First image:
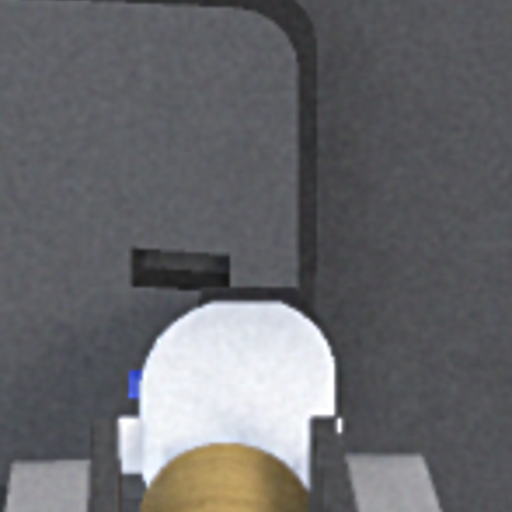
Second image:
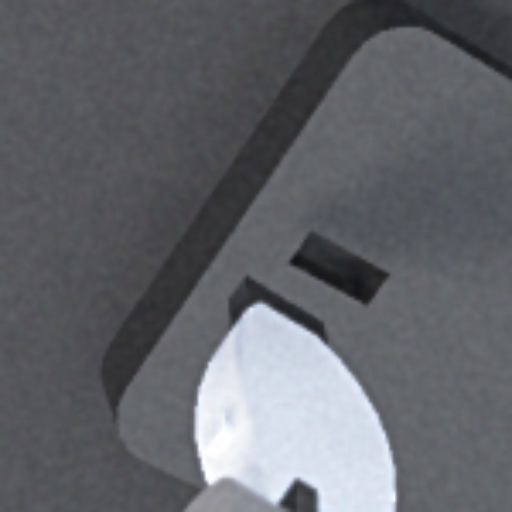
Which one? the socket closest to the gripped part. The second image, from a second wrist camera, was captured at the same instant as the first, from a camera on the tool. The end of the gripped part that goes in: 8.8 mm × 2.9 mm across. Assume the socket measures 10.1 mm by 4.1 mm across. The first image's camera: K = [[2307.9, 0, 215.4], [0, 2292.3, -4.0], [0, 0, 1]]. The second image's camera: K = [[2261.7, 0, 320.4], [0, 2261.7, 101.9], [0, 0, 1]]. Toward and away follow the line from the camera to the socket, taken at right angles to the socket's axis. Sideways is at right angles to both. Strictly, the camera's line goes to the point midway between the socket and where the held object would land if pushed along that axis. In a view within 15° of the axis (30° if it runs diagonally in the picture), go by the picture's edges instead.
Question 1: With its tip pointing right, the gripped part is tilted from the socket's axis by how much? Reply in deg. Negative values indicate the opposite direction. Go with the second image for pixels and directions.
8
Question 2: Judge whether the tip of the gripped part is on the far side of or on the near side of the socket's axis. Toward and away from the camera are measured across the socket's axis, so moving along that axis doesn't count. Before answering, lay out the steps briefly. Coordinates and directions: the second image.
The second image: tip at (275, 309), socket at (339, 268)
The first image: tip at (249, 301), socket at (180, 270)
Let g be the gap along the axis, d the offset away from the second image's camera, and s the offset to the right in the second image
s ≈ -7.3 mm
In the second image it looks 0.1 mm out along the axis: 0.48 g + 0.88 d + 0.03 s = 0.1
In the first image it looks 6.9 mm across the axis (right is positive): -1.0 d + 0.08 s = 6.9
Solving: g = 14.4 mm, d = -7.5 mm
=> near side
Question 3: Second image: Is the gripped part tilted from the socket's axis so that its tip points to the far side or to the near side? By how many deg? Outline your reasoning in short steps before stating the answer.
Tip at (275, 309)
30 mm back along its center line: (296, 455)
If it were straight, that would be at (361, 467)
The difference has a component of 39.7 px to the near side
At about 10.48 px/mm, that's 39.7 / 10.48 = 3.8 mm
Its rear end leans asin(3.8 / 30) = 7° that way, so its tip points to the far side
=> 7° to the far side
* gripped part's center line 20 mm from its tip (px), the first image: (241, 374)
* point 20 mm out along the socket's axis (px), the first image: (128, 345)
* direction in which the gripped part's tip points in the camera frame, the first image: [0.05, -0.18, 0.98]
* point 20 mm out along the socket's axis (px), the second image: (395, 357)
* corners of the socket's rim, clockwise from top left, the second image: (311, 229), (390, 273), (367, 306), (288, 263)
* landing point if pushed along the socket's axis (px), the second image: (242, 248)
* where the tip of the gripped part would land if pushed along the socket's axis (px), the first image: (279, 249)
